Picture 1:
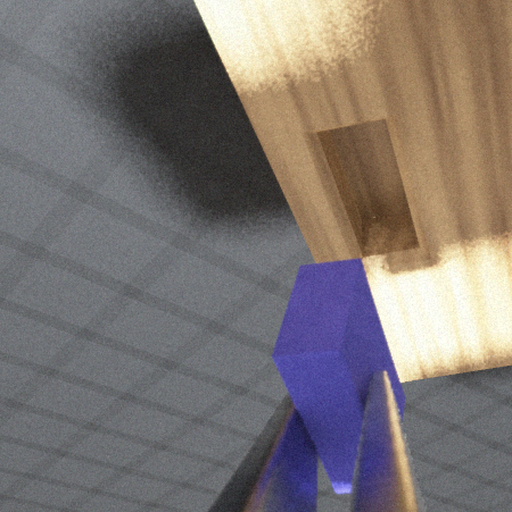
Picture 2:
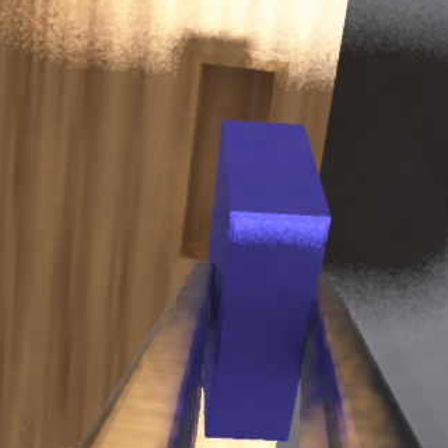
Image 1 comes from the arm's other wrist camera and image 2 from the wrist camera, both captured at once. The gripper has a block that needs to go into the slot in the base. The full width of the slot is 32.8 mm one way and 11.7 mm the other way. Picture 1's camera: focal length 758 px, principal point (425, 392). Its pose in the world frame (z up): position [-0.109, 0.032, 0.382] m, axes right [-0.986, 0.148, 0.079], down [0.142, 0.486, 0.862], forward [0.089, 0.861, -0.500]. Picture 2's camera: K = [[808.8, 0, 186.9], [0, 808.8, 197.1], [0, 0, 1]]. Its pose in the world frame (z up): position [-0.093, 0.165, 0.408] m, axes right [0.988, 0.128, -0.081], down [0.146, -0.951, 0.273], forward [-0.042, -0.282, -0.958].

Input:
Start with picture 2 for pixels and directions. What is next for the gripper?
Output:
Swing the block's rear end 5 degrees to the left and 15 degrees toward the top of the picture, pivoting on its leading end. Shift the block 4.0 mm to the left. Then slide it straight in.
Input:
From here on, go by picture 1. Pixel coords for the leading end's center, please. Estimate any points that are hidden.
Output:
(357, 335)
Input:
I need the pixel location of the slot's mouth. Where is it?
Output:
(373, 203)
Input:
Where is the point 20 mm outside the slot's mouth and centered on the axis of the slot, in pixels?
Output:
(379, 289)
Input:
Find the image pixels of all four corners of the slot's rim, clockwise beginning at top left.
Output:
(316, 140), (386, 126), (420, 254), (363, 264)
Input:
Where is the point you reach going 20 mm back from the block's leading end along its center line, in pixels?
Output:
(338, 426)
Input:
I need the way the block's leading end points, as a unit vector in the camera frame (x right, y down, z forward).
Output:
[0.08, -0.72, 0.69]
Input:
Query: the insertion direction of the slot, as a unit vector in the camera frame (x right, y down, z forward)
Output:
[-0.08, -0.86, 0.50]
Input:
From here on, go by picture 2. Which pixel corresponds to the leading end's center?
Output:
(248, 229)
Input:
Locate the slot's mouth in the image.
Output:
(224, 170)
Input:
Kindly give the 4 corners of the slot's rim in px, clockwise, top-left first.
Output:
(200, 64), (275, 73), (247, 270), (177, 261)
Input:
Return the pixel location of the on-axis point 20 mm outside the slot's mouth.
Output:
(219, 206)
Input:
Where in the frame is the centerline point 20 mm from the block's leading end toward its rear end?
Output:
(261, 334)
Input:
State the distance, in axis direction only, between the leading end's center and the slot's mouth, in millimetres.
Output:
28.6 mm
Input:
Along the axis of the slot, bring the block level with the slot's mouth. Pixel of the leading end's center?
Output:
(250, 174)
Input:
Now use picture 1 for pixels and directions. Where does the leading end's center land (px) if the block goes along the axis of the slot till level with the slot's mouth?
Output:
(352, 206)
